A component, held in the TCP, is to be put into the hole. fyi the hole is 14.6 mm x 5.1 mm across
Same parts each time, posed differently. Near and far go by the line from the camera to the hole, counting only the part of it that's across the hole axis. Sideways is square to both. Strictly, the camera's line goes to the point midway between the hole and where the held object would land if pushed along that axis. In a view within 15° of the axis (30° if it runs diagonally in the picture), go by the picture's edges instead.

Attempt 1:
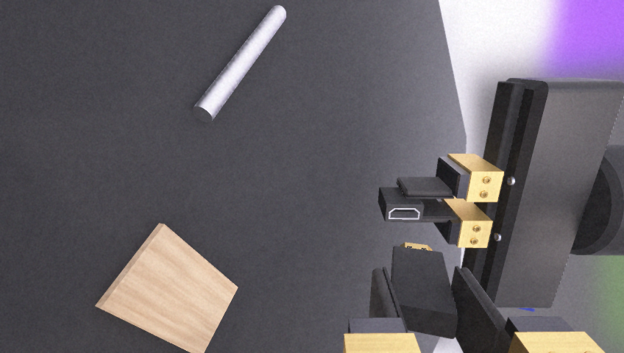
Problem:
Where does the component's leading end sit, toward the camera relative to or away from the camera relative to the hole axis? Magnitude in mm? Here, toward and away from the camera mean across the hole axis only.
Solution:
3.8 mm away
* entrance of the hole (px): (404, 213)
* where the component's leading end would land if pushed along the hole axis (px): (403, 220)

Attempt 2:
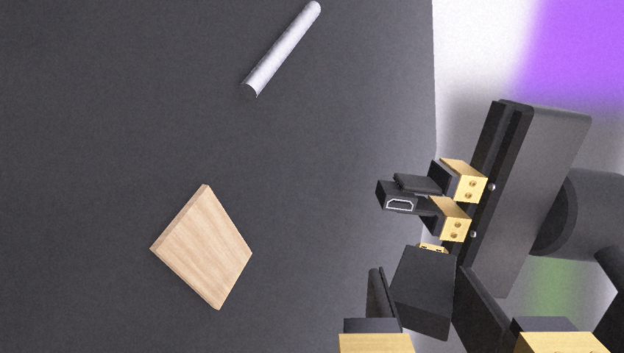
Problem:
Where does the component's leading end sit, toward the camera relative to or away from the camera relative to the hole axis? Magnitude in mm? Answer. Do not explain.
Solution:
1.8 mm toward
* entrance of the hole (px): (400, 204)
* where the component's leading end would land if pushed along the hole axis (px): (402, 200)

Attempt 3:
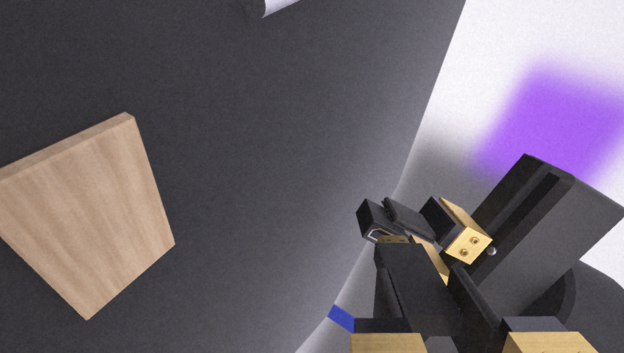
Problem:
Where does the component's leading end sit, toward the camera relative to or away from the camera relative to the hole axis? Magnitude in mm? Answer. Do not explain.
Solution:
0.6 mm toward
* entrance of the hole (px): (385, 238)
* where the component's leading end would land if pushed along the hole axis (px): (390, 235)

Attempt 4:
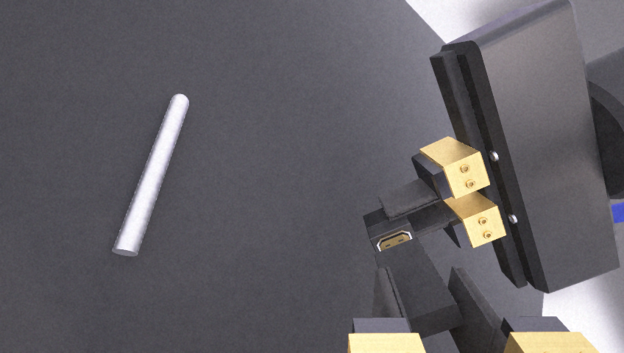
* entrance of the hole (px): (393, 240)
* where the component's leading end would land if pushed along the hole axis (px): (393, 240)

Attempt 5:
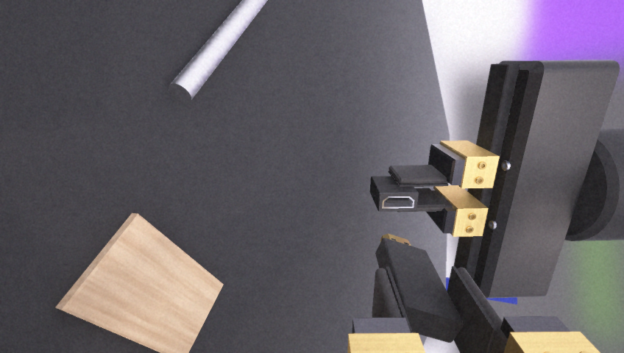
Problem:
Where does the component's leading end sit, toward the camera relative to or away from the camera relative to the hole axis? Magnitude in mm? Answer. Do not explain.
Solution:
6.2 mm away
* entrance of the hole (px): (398, 202)
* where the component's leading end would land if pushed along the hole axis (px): (386, 219)

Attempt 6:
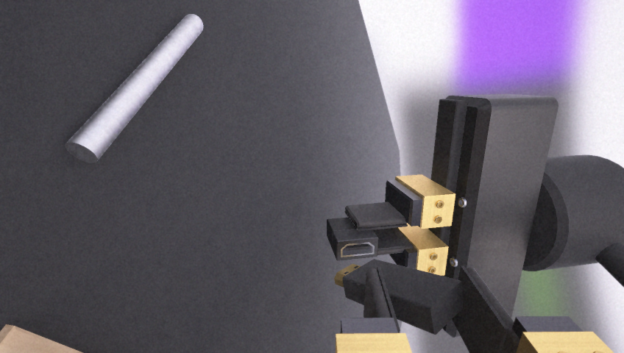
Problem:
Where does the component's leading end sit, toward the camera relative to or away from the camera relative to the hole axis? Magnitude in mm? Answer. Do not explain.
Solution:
2.6 mm away
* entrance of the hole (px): (357, 249)
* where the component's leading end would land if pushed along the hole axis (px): (341, 262)

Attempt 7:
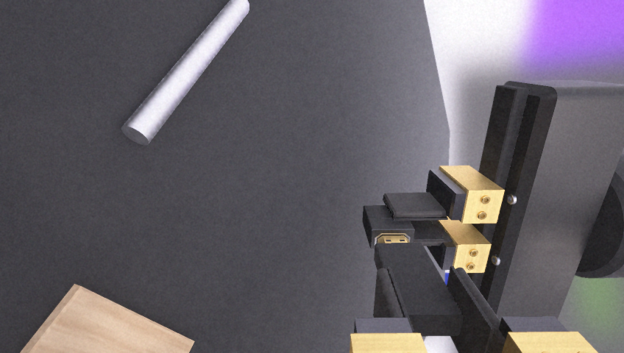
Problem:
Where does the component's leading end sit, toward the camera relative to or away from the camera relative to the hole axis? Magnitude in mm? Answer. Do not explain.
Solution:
0.0 mm
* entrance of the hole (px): (392, 239)
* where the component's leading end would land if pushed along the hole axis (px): (392, 239)
